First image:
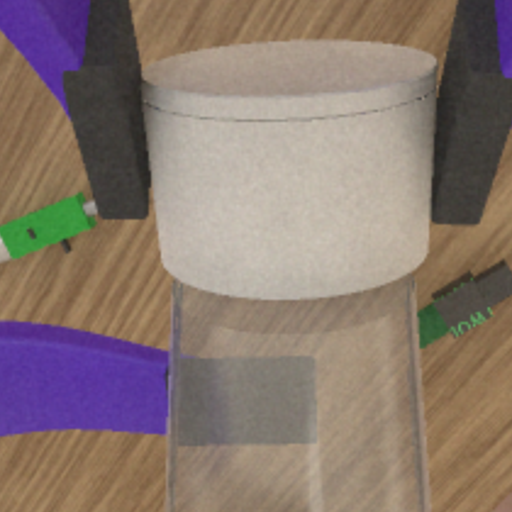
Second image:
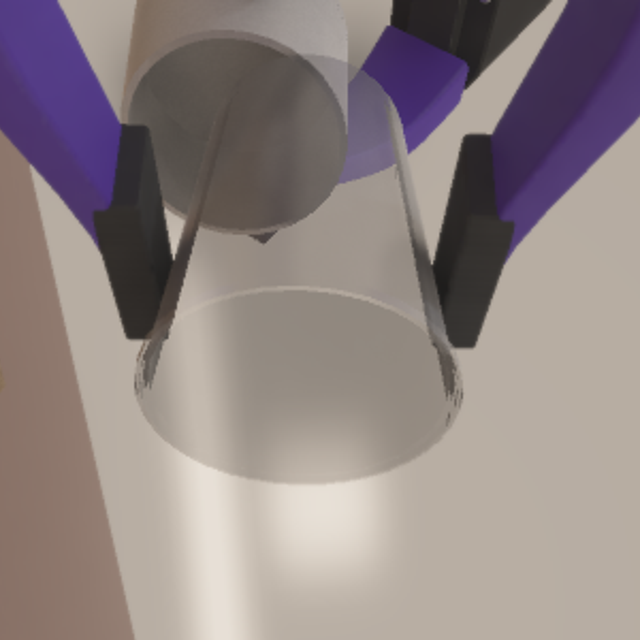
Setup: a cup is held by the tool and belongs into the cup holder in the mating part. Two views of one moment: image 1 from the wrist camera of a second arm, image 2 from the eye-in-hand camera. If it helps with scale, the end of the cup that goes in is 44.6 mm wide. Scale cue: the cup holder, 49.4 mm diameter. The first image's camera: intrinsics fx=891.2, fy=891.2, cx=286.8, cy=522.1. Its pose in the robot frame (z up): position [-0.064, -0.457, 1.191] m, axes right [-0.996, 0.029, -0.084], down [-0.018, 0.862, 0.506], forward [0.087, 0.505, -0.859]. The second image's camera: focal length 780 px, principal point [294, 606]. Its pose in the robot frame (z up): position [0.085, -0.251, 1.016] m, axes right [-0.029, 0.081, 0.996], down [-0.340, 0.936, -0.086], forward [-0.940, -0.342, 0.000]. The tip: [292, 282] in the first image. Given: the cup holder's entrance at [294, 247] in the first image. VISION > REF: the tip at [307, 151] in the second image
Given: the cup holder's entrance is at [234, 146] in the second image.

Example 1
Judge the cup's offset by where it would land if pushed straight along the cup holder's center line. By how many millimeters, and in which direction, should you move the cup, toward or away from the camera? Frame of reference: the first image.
17.0 mm away from the camera
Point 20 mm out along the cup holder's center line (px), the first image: [297, 340]
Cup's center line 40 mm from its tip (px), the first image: [296, 464]
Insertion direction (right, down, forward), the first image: [-0.04, -0.80, -0.59]
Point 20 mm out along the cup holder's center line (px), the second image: [230, 211]
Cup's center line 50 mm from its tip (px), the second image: [301, 323]
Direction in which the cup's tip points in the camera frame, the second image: [0.03, -0.94, 0.35]
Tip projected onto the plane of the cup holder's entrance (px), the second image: [307, 149]
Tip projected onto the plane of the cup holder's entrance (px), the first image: [292, 279]

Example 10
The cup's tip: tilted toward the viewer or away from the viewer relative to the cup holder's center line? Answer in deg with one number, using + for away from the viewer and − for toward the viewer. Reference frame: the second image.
1

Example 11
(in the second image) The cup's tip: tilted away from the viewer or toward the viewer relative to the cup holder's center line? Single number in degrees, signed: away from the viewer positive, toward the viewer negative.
1
